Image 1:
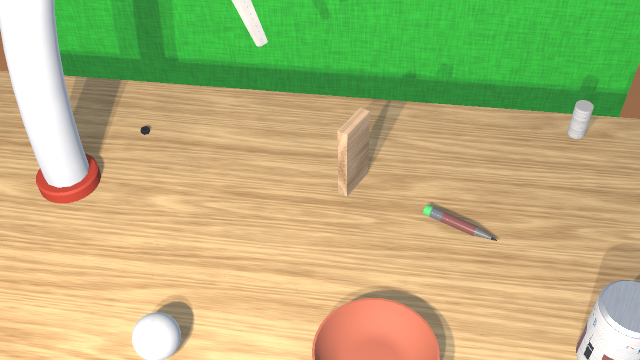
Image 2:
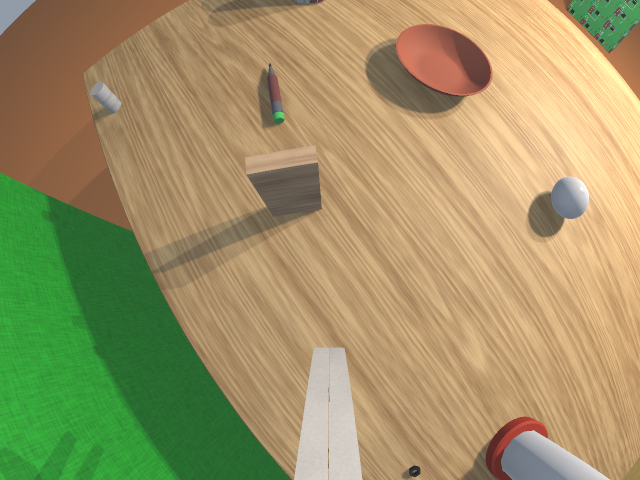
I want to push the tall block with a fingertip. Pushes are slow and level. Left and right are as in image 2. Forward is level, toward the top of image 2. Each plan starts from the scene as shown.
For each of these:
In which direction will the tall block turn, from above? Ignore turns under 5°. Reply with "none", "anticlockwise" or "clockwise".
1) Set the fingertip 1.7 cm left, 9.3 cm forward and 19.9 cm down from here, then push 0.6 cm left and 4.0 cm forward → anticlockwise
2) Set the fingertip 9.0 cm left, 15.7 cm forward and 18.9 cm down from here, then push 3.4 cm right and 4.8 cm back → anticlockwise
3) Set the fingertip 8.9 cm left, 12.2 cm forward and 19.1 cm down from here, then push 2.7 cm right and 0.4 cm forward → none
